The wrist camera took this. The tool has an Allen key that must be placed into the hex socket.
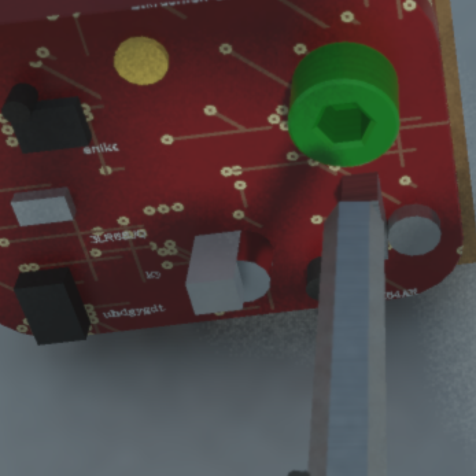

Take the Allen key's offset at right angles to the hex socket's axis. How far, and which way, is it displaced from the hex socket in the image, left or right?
1.3 mm right
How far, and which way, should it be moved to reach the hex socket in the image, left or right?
1.3 mm left
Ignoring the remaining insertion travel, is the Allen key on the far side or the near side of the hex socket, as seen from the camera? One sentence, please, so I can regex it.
It is on the near side.
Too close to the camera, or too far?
Too close.
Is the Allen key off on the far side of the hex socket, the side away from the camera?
No
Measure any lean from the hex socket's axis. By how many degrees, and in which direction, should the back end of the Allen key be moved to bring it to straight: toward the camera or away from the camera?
4.1°, away from the camera
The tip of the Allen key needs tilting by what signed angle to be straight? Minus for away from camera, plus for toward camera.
+4.1°
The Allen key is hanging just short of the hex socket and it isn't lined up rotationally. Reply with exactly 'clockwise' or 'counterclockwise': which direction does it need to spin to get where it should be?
counterclockwise
